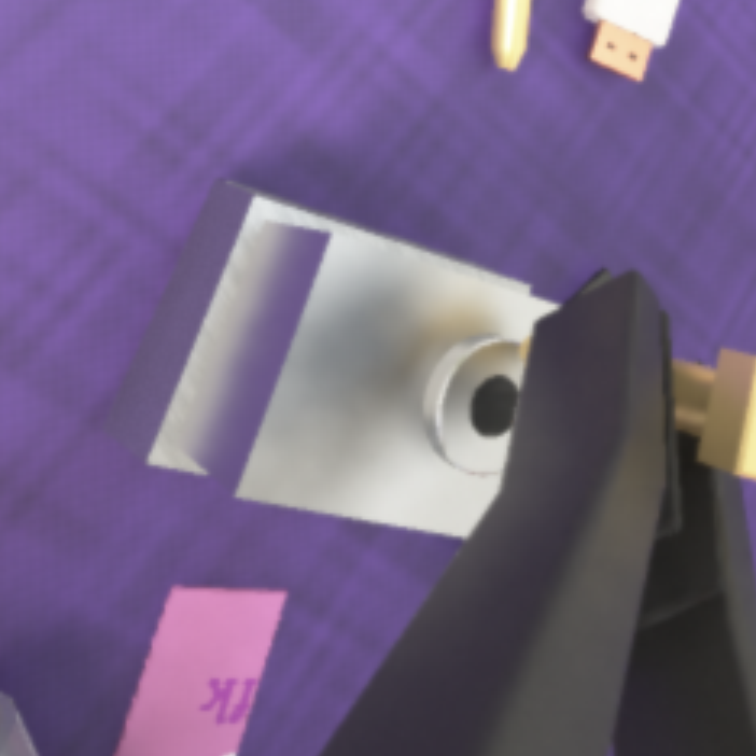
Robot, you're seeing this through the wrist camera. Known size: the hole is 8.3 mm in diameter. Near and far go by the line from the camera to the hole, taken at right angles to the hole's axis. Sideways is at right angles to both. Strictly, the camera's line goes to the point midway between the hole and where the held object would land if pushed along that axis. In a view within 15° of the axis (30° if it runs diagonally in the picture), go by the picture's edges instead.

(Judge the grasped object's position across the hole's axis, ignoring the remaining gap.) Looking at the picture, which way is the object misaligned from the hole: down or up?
Up

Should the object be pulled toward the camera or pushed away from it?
pulled

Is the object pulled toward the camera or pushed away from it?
pushed
